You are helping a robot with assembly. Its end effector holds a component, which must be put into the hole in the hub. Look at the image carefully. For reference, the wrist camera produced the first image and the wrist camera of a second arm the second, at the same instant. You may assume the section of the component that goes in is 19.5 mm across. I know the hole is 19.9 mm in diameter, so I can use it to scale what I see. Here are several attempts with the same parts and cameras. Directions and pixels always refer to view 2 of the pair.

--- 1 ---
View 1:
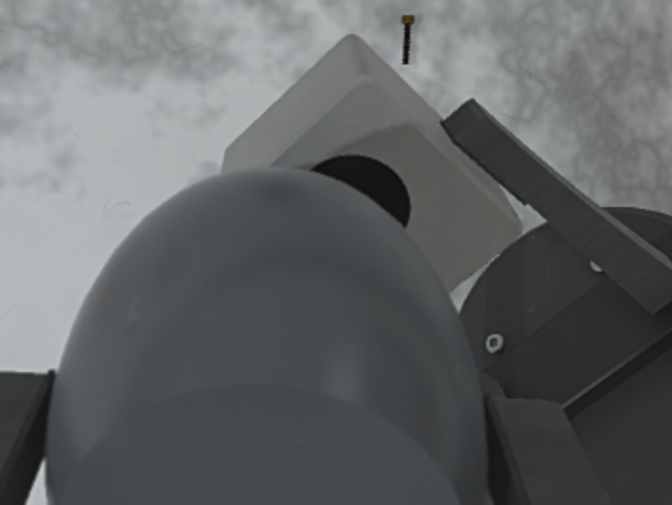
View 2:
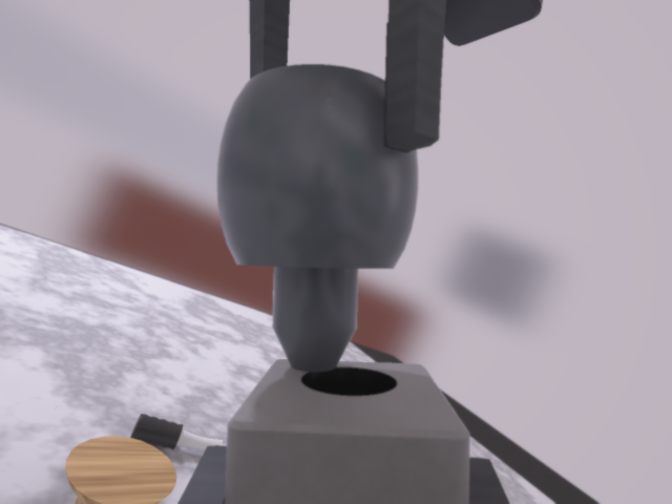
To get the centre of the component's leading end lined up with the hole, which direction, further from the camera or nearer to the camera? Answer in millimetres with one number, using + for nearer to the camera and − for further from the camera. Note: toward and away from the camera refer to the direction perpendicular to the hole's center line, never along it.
9.8
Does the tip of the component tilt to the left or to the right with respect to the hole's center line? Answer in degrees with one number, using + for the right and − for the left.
0
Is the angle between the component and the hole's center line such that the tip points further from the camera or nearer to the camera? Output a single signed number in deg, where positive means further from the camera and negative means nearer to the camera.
0
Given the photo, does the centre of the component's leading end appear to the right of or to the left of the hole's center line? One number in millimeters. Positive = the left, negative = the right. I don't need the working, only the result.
7.8
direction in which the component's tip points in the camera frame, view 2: [-0.03, 1.00, -0.02]

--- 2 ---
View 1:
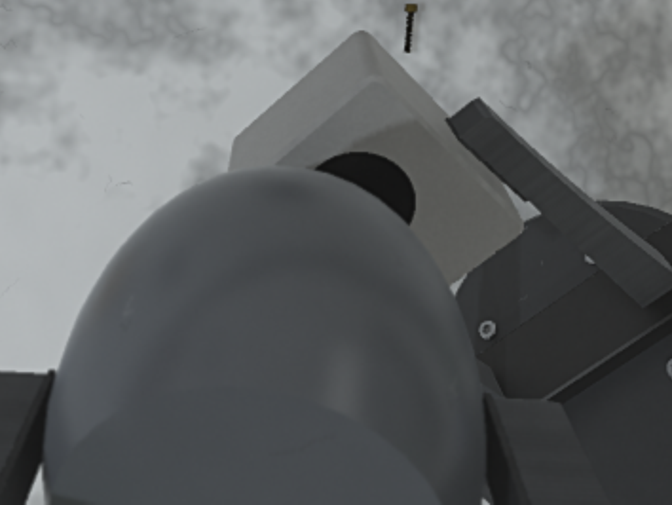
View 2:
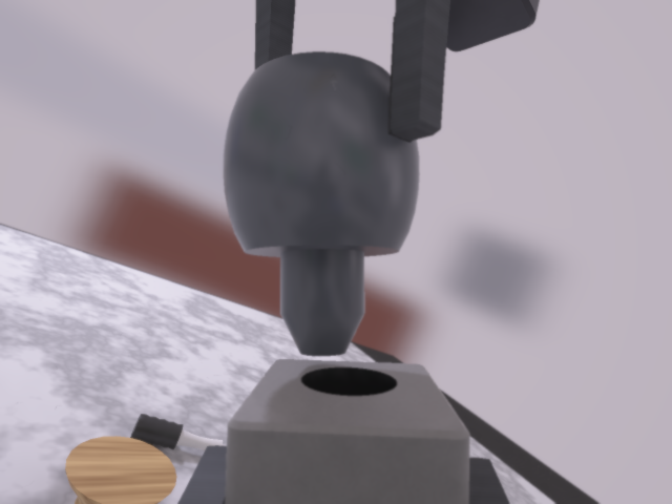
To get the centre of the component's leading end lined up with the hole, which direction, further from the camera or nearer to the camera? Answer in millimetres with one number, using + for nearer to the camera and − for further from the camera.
9.1
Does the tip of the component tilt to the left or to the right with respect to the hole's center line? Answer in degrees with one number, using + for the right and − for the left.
2
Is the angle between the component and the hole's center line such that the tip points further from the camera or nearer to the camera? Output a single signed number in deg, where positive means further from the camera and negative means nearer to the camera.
-4
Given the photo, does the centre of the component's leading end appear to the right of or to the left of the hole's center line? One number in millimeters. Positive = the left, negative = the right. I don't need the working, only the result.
5.8
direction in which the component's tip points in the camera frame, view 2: [0.01, 1.00, -0.08]
